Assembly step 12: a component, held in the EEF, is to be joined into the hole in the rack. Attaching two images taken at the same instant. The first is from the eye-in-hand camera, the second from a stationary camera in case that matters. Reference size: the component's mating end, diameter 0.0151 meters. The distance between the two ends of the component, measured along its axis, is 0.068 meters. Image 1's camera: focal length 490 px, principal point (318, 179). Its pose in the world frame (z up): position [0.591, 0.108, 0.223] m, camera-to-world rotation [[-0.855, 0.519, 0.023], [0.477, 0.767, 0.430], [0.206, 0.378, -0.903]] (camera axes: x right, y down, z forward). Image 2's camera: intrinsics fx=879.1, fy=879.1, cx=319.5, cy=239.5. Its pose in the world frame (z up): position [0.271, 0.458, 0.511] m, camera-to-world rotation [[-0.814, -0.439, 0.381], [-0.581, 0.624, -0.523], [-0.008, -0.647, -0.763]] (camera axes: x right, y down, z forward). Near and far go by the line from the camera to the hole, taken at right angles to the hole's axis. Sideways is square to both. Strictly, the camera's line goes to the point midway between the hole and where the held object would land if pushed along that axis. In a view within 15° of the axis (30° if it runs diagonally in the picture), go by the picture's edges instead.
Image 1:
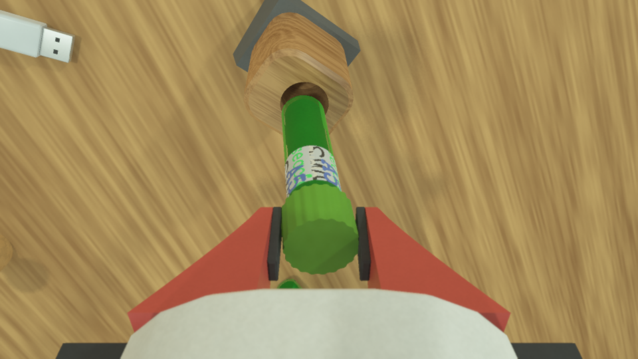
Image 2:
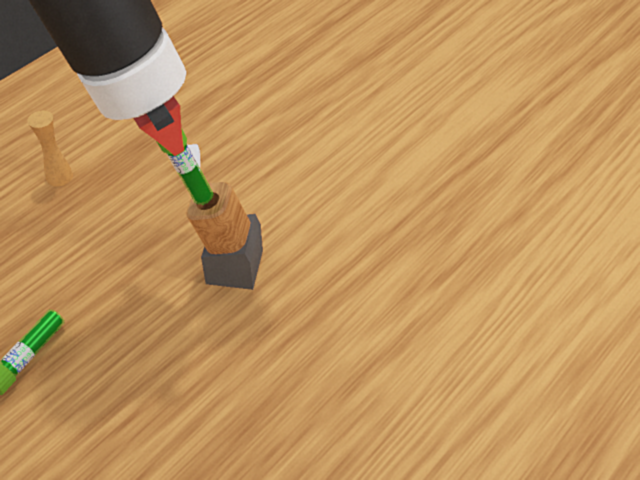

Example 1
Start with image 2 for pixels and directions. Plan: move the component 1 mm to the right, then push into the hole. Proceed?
Not yet. Swing the component's back end 3.2 degrees away from the viewer, pivoting on its tip. Then make that move, and slide it straight in.
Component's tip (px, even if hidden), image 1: (302, 113)
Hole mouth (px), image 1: (304, 104)
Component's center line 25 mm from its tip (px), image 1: (308, 152)
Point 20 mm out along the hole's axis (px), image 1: (305, 133)
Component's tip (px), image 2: (203, 197)
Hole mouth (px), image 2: (207, 201)
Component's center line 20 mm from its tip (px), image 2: (193, 178)
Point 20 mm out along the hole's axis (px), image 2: (196, 181)
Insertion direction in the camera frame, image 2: [0.29, 0.65, 0.70]
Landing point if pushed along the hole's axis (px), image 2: (206, 201)
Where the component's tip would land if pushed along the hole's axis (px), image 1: (302, 107)

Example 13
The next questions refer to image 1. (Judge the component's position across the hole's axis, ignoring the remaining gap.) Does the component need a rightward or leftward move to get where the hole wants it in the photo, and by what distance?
Rightward, 1 mm

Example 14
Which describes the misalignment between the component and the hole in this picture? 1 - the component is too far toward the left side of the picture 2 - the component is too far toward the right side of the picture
1
